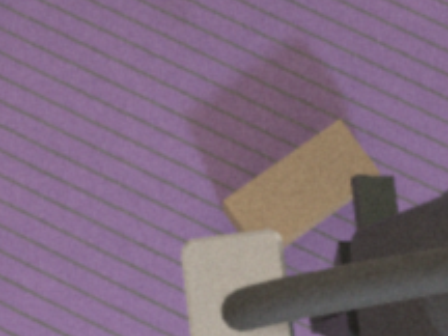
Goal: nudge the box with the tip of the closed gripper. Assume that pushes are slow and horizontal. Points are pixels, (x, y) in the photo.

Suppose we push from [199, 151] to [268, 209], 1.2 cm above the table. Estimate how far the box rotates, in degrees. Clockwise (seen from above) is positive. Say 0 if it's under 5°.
-35
